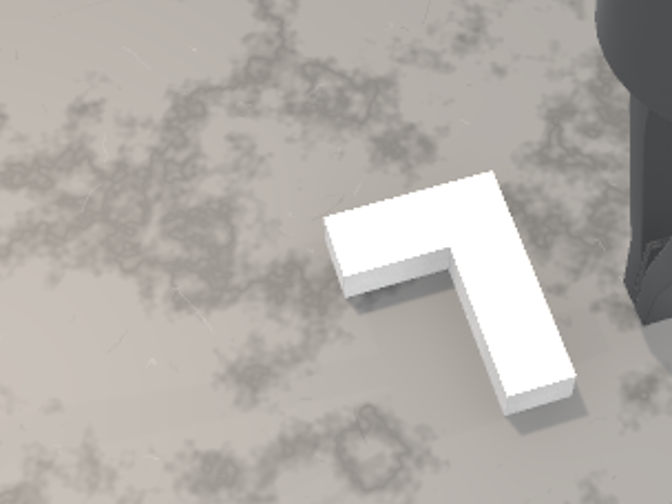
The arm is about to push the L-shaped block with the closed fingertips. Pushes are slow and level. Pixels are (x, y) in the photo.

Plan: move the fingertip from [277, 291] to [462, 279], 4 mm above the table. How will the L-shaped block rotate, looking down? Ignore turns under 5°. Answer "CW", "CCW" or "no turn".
no turn

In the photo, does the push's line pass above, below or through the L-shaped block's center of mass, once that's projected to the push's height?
Through it
